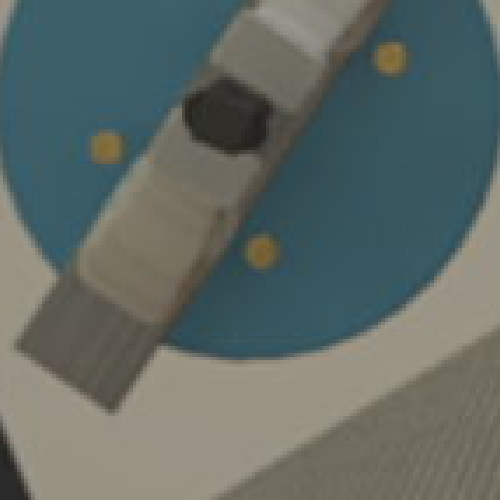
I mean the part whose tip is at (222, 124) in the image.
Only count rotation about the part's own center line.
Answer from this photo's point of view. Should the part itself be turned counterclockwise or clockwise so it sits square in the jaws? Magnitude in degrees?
clockwise, 12 degrees
